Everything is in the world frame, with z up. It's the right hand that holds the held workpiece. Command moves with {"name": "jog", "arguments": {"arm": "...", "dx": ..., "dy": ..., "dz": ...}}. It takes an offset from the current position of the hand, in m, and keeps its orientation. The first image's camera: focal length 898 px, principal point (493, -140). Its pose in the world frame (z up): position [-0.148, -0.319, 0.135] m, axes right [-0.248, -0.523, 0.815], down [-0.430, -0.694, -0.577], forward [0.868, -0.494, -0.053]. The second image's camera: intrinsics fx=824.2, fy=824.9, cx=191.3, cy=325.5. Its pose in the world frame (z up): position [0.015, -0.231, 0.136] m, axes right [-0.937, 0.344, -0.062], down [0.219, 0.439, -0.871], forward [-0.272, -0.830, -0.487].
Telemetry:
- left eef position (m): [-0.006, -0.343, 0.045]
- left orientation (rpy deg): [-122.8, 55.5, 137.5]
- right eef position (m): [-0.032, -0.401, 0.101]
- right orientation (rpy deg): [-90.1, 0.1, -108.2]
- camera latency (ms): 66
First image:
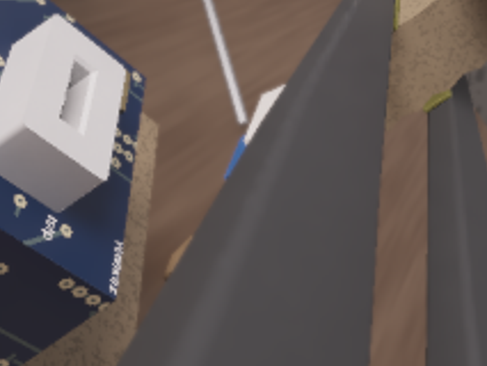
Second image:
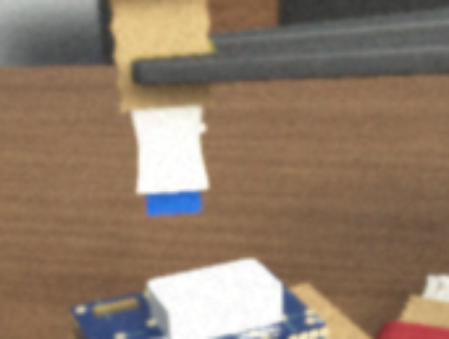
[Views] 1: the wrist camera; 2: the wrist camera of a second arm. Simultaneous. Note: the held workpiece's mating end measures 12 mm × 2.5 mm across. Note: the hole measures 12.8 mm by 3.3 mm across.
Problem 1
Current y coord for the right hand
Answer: -0.401 m
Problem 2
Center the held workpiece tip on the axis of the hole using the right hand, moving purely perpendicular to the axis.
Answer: {"name": "jog", "arguments": {"arm": "right", "dx": 0.001, "dy": 0.025, "dz": 0.000}}
